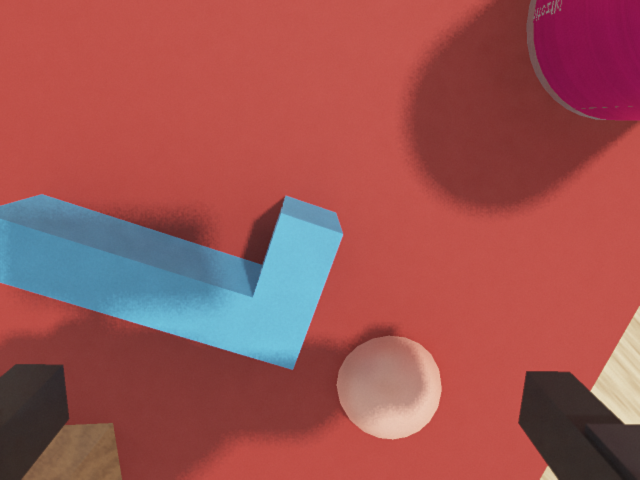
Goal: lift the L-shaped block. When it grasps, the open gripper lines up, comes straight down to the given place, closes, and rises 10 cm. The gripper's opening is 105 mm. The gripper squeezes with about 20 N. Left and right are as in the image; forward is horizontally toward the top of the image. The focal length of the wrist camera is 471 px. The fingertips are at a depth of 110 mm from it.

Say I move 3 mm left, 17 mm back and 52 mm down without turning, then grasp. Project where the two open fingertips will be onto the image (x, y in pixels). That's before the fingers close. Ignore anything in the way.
[141, 350] and [442, 355]

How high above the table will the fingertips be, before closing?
21 mm

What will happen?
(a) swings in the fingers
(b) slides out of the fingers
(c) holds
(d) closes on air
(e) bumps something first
b
